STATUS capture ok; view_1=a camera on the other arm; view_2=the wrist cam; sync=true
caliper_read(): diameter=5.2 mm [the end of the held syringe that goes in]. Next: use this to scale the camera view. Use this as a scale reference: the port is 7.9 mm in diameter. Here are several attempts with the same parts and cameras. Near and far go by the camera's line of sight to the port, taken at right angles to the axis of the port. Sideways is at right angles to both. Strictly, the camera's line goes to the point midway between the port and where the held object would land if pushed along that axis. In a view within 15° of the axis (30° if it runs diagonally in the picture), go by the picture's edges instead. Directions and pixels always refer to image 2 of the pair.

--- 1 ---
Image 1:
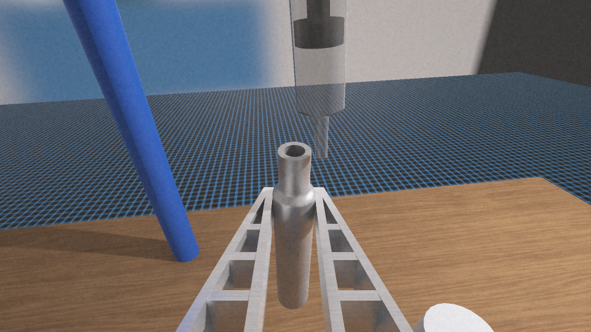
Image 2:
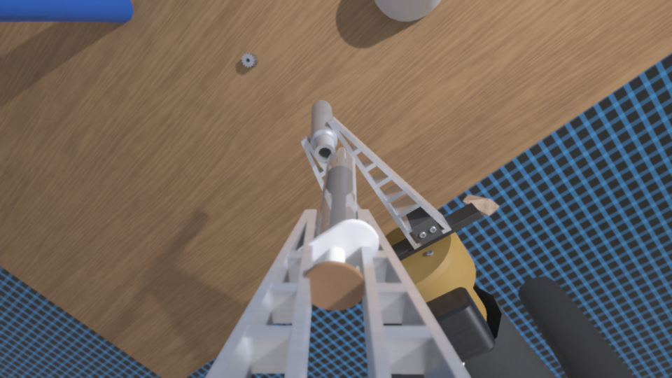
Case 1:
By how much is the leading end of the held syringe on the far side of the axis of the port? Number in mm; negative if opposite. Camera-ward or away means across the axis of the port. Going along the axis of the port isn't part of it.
-1
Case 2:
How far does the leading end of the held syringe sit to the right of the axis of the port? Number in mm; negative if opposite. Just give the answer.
10
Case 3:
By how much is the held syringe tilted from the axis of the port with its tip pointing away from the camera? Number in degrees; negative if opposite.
1
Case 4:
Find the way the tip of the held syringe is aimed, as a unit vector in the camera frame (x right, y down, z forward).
[0.05, -0.47, 0.88]

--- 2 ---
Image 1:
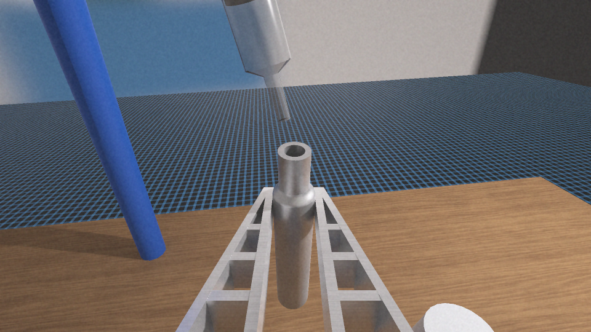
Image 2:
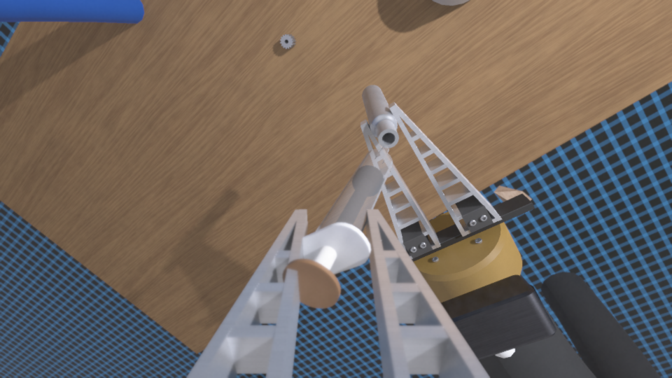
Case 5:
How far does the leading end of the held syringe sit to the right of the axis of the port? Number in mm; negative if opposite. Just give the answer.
-4
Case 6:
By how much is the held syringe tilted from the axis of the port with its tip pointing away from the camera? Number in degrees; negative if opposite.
8
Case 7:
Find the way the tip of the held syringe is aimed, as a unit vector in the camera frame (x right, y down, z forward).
[0.34, -0.47, 0.81]

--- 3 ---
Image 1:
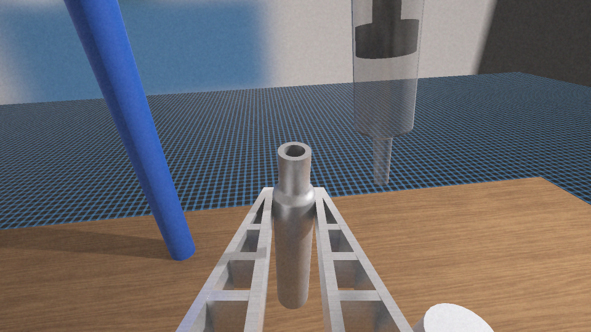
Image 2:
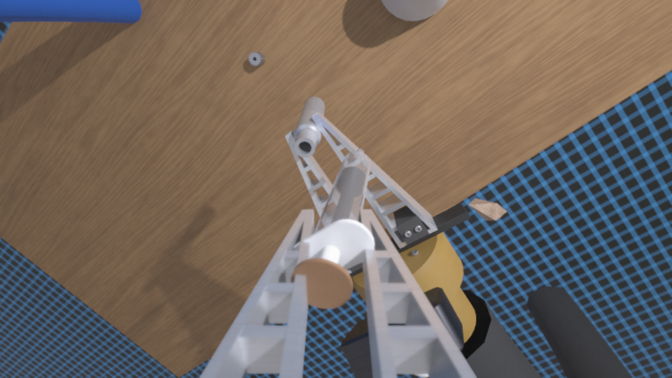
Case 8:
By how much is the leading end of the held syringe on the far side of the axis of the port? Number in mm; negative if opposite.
1
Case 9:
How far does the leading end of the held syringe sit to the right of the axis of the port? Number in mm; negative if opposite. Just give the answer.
33
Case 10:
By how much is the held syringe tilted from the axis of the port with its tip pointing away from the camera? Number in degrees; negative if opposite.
0
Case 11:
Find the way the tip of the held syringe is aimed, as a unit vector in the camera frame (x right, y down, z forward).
[0.18, -0.46, 0.87]
